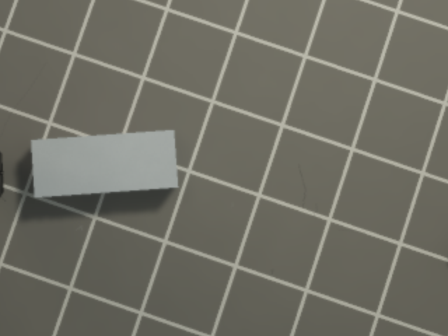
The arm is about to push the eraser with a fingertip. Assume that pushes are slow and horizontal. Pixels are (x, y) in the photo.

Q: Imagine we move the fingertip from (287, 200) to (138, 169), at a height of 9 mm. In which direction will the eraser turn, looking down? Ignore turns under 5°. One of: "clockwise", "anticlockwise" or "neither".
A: neither
